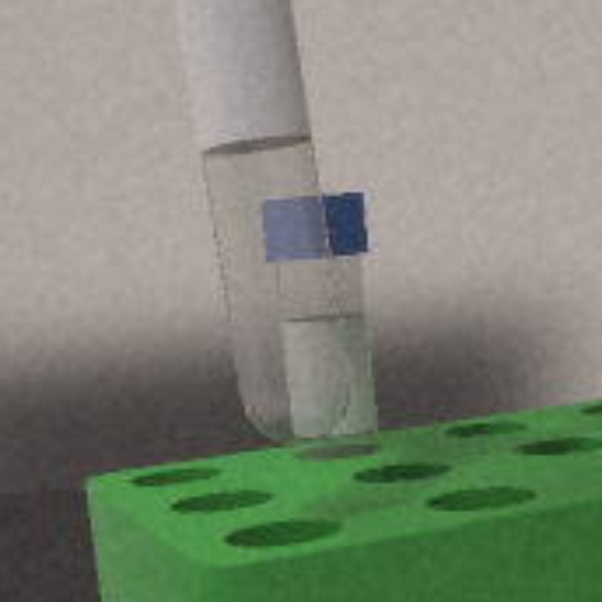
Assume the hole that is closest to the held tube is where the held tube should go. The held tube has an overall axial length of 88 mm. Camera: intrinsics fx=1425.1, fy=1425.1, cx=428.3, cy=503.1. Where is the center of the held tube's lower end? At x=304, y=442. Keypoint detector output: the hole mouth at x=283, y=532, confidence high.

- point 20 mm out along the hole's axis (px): x=268, y=397
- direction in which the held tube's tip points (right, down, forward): [0.15, 0.98, 0.14]
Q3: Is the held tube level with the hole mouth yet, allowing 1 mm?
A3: no
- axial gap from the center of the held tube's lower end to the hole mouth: 12.1 mm
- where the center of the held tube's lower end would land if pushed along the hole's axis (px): x=312, y=521
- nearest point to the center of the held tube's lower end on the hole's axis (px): x=274, y=451
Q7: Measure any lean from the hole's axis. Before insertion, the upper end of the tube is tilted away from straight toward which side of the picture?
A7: Left
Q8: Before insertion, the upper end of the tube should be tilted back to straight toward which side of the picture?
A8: Right
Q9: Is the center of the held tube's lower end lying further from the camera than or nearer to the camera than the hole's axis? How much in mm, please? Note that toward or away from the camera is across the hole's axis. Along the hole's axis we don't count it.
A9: Can't tell exactly from this view: somewhere between 0.0 mm and 11.0 mm further. I'd look again from closer, or from another side.
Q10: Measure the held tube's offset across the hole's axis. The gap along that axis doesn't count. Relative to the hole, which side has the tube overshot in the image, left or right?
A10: Right
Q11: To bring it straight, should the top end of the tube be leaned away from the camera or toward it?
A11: Lean it 4 degrees toward the camera.
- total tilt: 5°
